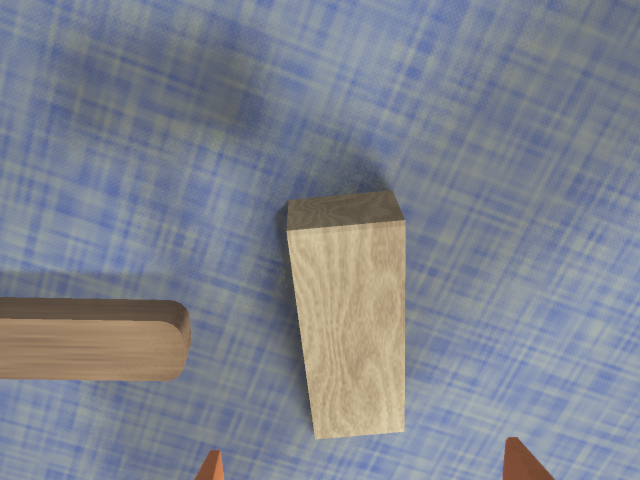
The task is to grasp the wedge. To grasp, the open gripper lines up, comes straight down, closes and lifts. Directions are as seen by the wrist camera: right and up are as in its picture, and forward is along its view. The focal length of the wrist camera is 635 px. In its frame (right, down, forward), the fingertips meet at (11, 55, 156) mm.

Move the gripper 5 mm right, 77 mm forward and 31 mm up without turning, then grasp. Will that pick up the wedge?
Yes.

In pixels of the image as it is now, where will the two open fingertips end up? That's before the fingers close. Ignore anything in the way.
(268, 310) and (457, 302)
